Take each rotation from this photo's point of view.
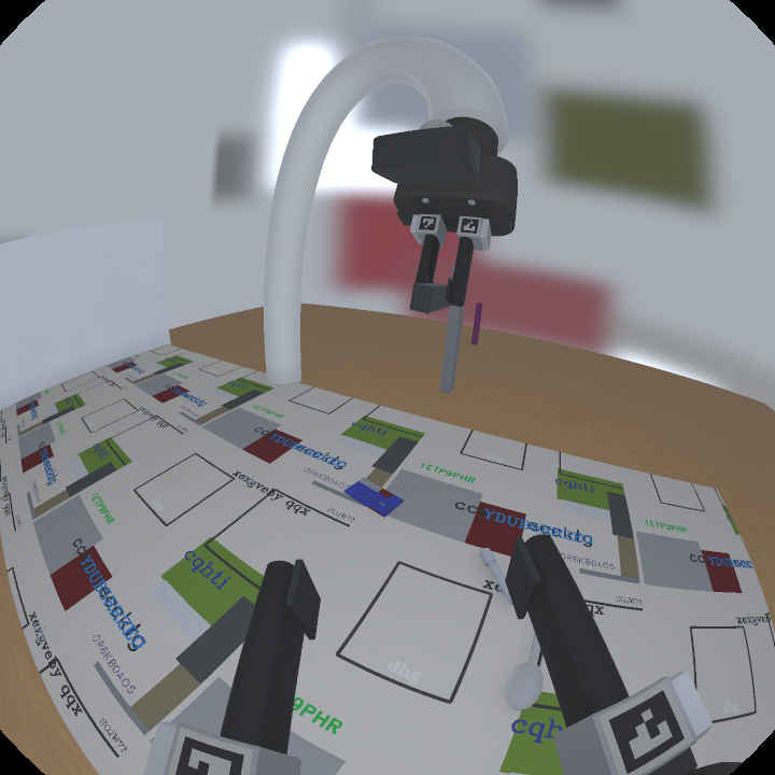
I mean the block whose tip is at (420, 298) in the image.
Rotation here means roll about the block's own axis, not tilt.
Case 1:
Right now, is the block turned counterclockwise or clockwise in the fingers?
clockwise
